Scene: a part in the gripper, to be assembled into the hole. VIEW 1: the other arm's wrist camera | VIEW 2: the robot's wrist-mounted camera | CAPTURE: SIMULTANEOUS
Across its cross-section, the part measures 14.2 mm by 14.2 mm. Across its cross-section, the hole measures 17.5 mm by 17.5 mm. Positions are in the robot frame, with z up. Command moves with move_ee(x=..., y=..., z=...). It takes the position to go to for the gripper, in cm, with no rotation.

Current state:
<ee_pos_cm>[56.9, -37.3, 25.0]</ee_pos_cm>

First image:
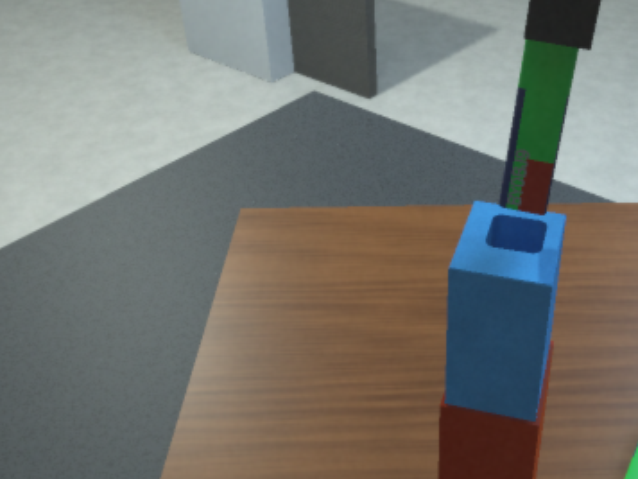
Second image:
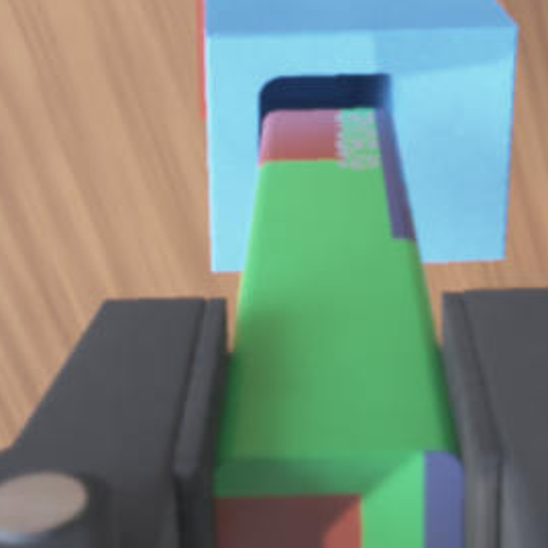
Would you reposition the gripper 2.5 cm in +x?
move_ee(x=59.4, y=-37.3, z=25.0)
